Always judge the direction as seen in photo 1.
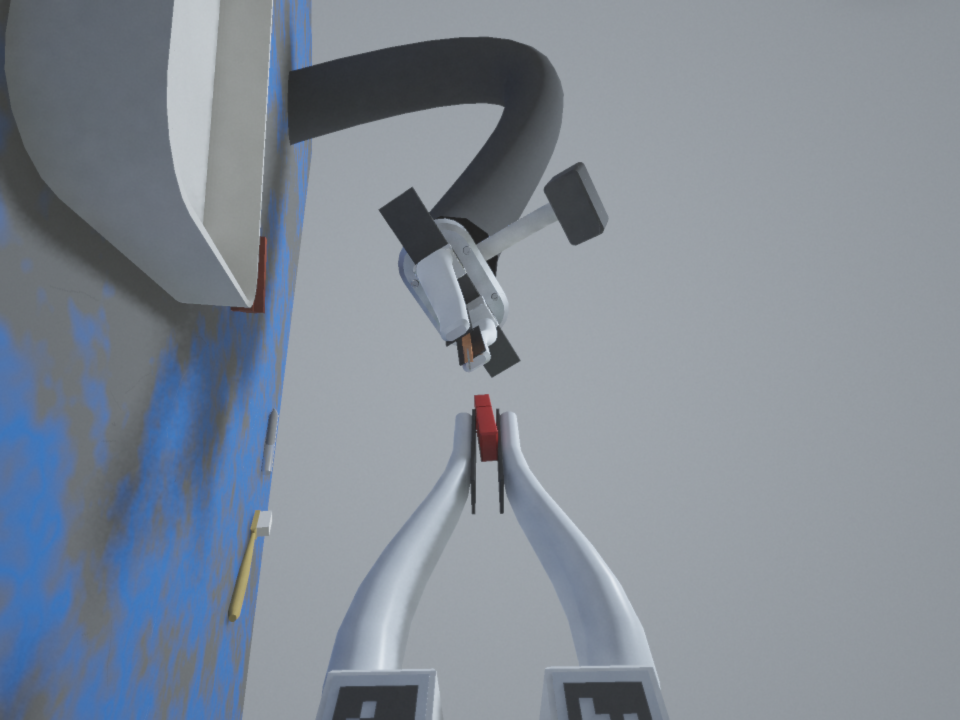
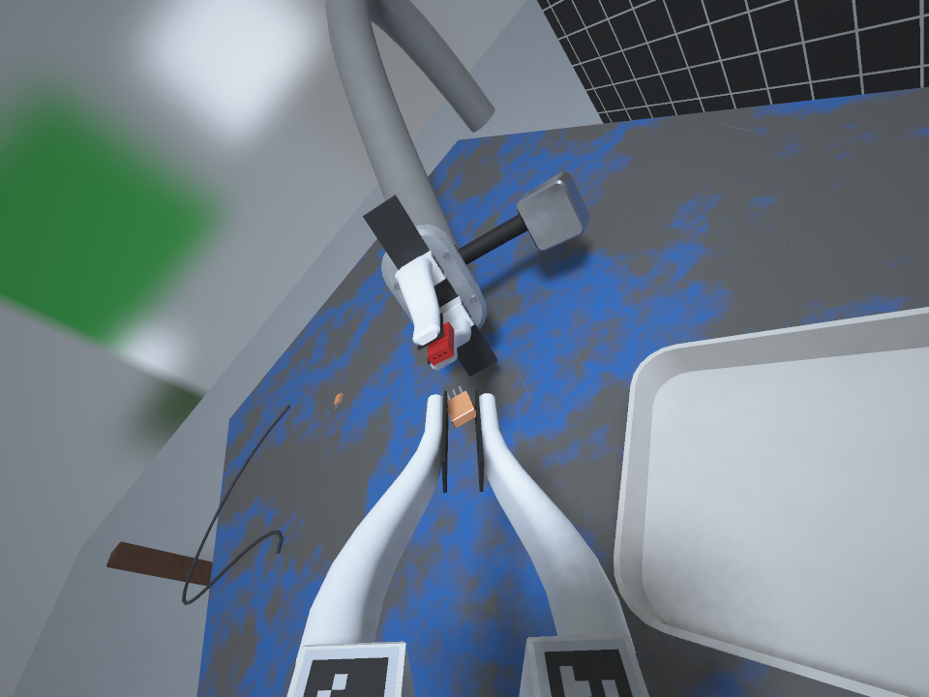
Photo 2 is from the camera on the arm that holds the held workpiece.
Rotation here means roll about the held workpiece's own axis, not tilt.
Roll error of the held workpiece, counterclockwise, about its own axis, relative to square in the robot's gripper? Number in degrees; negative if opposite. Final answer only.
-26
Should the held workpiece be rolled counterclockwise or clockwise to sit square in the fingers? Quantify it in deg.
26° counterclockwise
